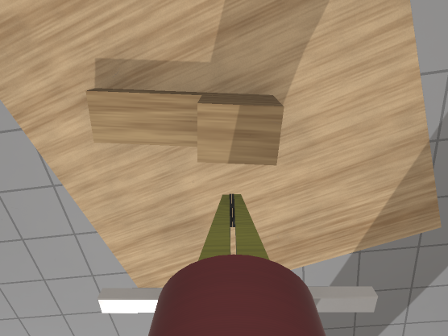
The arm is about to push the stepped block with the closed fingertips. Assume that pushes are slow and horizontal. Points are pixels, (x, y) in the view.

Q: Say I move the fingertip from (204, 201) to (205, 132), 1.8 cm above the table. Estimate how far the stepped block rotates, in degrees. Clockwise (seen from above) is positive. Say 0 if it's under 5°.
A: 0
